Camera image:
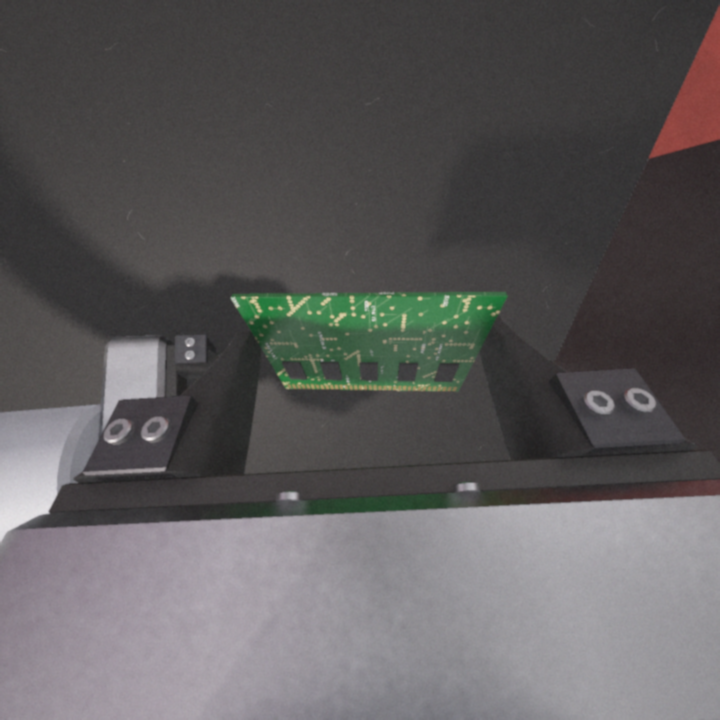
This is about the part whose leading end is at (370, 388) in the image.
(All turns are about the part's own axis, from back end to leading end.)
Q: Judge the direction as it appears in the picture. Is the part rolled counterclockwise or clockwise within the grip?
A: clockwise
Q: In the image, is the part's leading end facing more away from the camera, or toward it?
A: away
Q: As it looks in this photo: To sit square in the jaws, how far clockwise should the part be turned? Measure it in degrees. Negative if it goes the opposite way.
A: -5
